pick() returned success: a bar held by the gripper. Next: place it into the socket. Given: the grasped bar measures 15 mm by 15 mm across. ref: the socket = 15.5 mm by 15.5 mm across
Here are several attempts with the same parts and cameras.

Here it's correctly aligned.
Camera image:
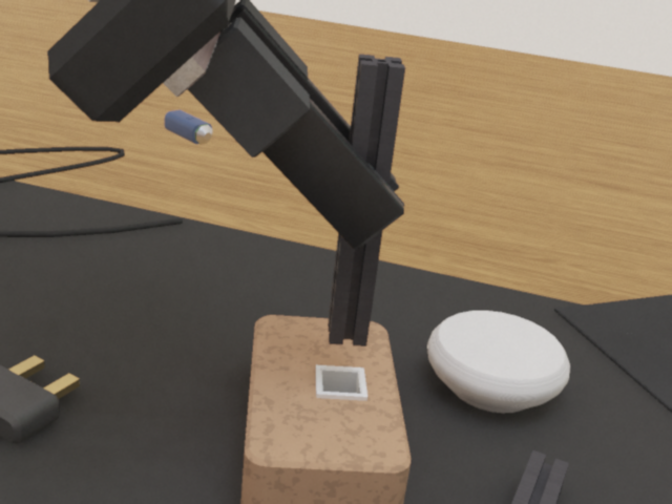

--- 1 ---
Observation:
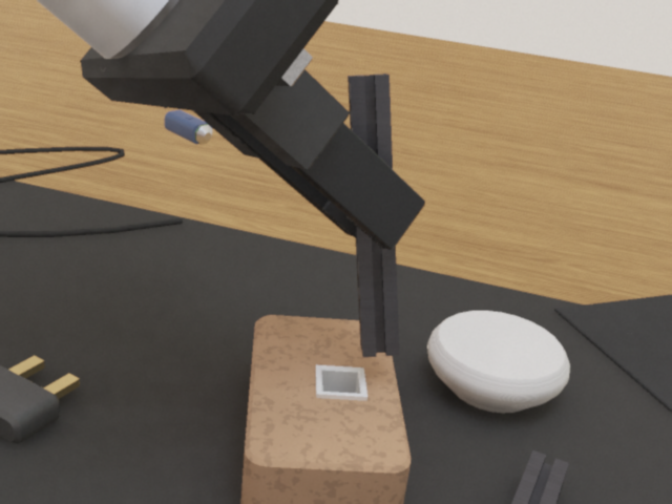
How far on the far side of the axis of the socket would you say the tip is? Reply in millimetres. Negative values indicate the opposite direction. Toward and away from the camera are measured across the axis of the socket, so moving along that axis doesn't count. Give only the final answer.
+6.1
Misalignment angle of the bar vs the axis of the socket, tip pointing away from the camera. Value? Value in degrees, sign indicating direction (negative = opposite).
-11.9
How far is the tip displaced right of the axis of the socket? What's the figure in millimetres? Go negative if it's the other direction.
+14.1
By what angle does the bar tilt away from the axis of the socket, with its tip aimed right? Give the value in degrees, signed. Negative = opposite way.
+10.0
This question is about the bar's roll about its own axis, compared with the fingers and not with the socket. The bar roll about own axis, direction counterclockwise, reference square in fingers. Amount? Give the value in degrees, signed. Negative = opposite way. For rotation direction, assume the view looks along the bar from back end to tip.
-24.9
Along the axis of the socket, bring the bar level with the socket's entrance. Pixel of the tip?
[375, 377]

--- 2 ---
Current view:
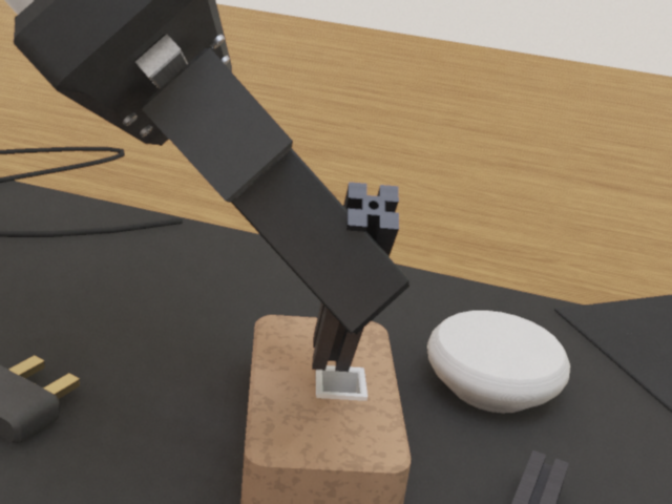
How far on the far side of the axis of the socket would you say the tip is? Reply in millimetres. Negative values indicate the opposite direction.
-0.5
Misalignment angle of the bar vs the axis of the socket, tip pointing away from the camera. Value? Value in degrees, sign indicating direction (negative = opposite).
+33.5
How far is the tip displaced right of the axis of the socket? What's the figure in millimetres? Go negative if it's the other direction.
-5.6
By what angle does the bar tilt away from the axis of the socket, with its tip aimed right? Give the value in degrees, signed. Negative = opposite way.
-4.1
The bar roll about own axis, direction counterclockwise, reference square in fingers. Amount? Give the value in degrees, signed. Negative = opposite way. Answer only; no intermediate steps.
+0.8
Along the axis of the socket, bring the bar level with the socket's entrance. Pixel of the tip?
[327, 379]

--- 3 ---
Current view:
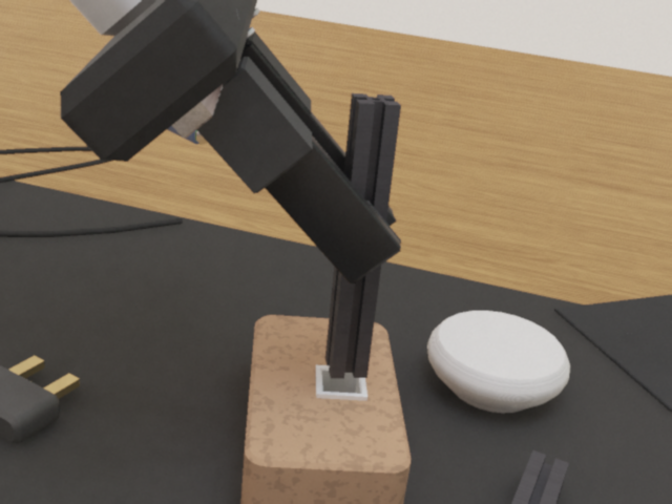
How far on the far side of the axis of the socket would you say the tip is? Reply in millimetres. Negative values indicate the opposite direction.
-2.3
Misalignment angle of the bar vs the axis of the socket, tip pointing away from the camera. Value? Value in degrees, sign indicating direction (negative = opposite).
-2.7
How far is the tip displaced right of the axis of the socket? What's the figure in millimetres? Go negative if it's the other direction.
+1.3
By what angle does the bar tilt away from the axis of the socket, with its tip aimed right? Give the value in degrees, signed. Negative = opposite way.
+0.8
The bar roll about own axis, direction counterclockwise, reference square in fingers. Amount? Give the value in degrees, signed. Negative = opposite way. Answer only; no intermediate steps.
+7.4
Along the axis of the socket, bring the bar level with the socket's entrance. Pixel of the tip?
[343, 384]

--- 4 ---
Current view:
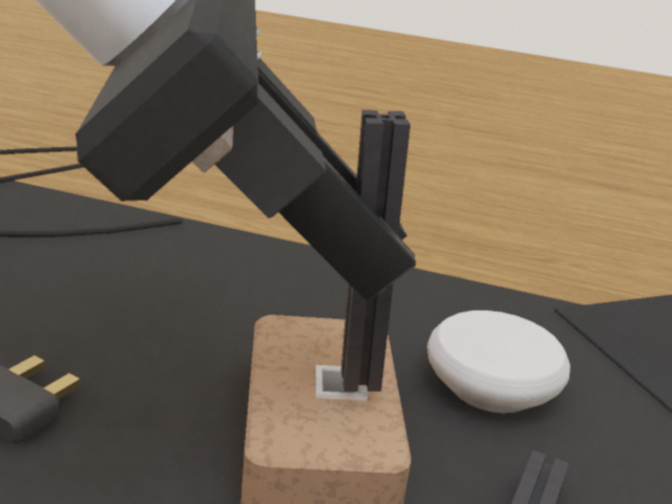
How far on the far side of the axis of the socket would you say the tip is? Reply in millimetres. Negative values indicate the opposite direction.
-4.8
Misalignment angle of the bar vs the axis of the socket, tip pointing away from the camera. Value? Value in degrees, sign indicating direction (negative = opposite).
+0.9
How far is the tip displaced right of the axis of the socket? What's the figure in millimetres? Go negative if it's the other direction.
+8.0
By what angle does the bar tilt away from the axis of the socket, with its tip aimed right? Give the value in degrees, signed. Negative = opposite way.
+2.1
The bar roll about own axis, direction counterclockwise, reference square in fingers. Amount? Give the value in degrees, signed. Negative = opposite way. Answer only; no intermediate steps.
0.0
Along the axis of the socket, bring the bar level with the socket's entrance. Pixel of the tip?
[359, 389]

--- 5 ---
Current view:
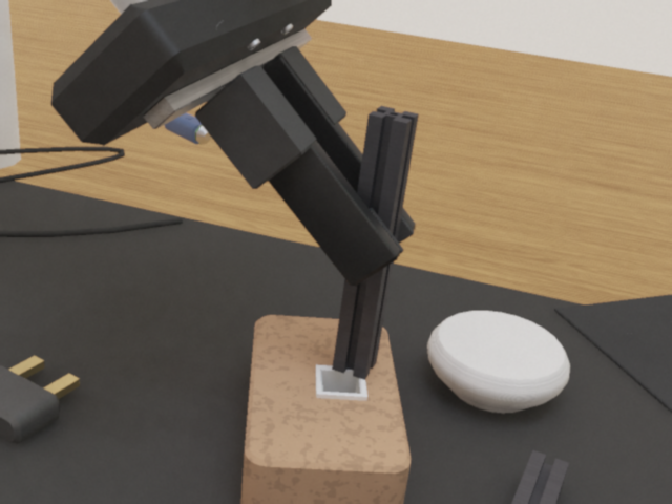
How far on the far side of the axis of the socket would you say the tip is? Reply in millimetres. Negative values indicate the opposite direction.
+11.4
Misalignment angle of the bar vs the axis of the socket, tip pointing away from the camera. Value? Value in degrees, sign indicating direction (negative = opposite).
-0.5
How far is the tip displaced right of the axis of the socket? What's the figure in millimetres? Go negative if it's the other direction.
+4.8
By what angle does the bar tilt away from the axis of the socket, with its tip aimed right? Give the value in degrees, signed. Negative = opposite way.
-1.1
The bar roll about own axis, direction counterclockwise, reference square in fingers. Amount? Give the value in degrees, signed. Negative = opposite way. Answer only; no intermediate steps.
-4.0
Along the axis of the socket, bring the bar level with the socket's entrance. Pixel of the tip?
[354, 366]

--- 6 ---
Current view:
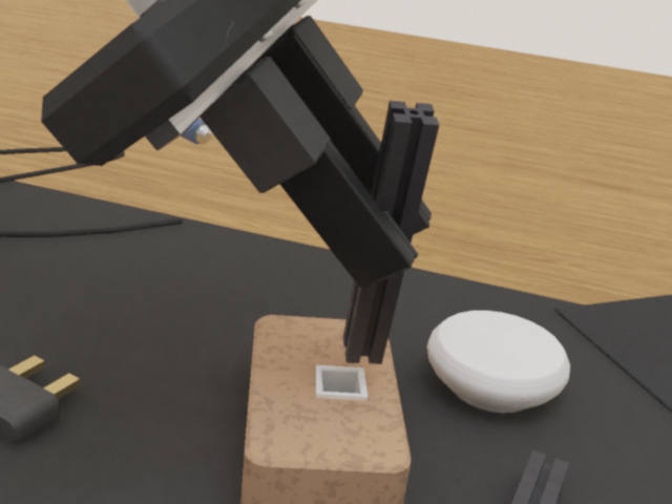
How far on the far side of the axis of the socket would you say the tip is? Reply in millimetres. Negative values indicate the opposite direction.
+7.1
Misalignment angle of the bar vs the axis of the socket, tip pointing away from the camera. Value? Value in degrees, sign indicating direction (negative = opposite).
+10.5
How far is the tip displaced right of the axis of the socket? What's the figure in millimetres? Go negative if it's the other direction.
+7.0
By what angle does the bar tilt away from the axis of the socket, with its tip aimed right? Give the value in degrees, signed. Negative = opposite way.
-3.2
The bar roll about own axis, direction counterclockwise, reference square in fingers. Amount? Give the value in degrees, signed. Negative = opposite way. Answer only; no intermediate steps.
+22.2
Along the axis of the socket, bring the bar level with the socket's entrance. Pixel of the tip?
[358, 373]

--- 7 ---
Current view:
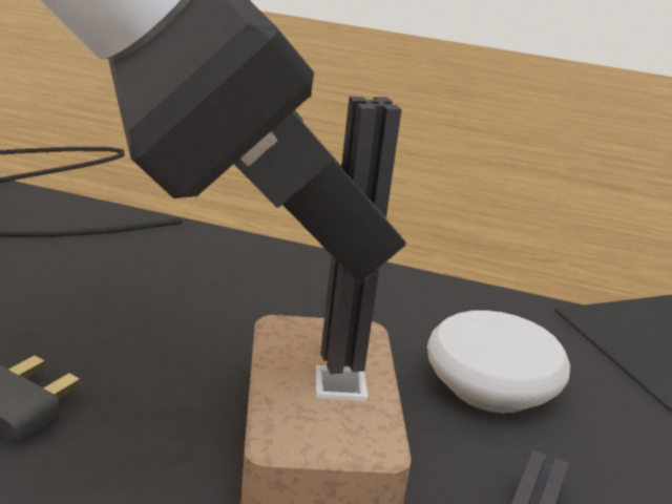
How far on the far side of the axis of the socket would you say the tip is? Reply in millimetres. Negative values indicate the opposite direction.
+4.2
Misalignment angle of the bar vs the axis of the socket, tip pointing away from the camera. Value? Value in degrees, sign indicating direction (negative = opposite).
0.0
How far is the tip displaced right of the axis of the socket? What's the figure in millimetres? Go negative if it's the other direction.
-0.4
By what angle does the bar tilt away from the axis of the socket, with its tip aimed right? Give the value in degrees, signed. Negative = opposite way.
0.0
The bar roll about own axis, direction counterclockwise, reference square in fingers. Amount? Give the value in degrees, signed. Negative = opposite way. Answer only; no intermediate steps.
0.0
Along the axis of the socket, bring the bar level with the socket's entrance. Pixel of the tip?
[340, 374]
